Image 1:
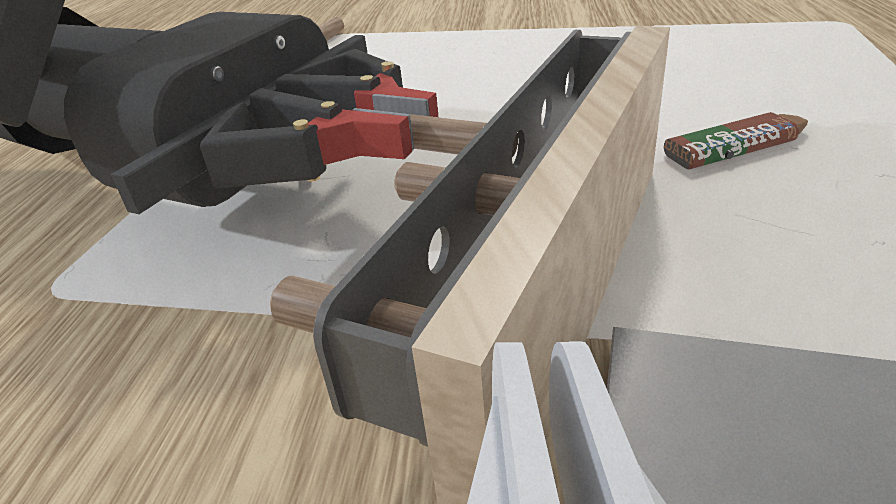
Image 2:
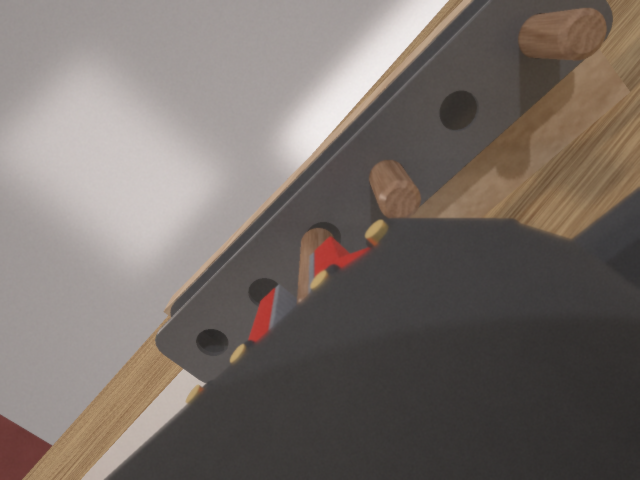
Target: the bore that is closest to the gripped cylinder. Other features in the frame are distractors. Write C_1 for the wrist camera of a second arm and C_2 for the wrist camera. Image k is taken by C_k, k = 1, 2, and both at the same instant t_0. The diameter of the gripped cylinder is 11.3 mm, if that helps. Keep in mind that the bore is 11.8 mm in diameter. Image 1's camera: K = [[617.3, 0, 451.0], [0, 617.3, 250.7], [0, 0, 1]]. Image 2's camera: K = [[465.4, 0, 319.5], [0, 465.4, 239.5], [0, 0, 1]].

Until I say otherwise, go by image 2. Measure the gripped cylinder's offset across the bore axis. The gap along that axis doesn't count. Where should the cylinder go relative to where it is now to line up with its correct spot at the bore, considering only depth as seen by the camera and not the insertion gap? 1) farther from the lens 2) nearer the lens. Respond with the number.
2
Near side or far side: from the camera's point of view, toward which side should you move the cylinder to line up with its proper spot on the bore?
Near side
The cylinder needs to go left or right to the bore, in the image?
Right
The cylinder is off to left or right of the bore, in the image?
Left
